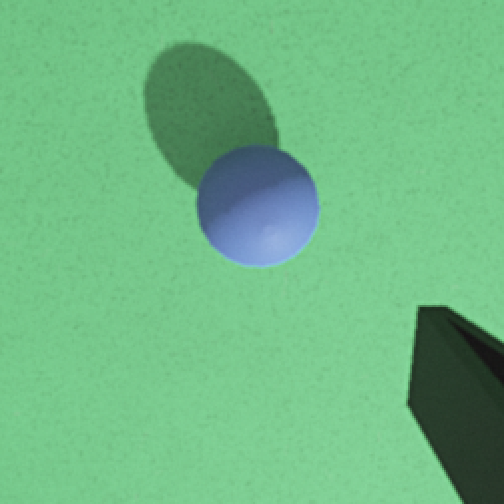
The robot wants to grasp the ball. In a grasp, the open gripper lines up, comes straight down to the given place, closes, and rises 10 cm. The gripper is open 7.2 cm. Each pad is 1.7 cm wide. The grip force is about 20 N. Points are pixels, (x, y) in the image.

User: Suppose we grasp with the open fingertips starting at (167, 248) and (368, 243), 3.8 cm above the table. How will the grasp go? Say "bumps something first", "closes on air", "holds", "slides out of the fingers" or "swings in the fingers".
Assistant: slides out of the fingers
